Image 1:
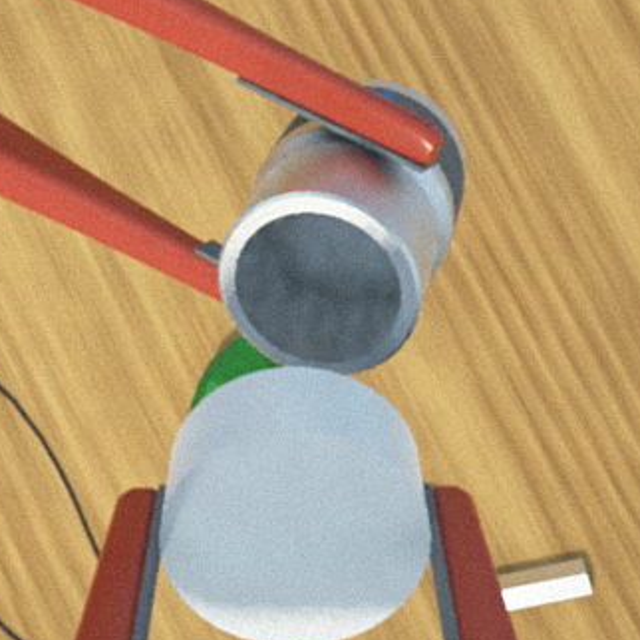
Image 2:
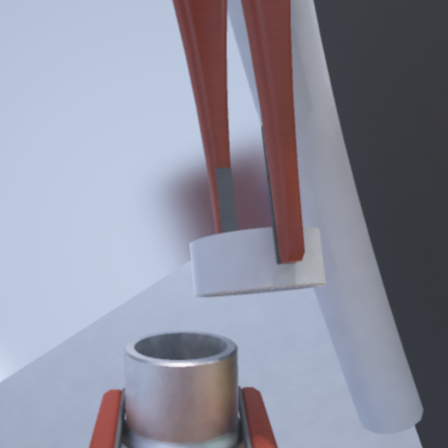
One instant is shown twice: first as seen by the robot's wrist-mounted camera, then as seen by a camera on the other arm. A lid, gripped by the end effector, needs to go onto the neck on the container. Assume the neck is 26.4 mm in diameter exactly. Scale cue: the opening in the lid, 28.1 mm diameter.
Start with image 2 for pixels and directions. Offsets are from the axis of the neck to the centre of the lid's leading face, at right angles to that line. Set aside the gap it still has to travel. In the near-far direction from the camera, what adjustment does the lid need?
Move it nearer the camera.
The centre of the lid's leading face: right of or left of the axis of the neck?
Right
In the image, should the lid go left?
Yes
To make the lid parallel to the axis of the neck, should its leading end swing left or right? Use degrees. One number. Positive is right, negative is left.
-4.9
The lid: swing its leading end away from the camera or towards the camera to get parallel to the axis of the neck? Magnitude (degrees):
Away, 13.3°
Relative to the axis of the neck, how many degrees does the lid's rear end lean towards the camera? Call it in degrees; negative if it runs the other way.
-13.3
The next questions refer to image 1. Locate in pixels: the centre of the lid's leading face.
(294, 471)
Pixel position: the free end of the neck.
(316, 289)
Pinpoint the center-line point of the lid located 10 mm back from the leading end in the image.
(294, 526)
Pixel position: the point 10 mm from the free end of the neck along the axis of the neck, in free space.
(297, 330)
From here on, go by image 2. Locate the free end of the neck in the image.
(180, 345)
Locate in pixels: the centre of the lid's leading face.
(259, 291)
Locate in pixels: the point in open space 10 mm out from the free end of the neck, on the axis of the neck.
(179, 303)
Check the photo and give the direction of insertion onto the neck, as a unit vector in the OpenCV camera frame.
[0.02, 0.99, 0.11]
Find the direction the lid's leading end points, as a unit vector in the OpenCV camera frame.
[0.09, 0.99, -0.13]
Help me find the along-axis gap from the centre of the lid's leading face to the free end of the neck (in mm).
11 mm
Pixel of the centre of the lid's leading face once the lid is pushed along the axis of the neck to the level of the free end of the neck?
(259, 338)
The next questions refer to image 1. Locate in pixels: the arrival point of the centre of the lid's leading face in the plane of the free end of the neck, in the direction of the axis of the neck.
(314, 418)
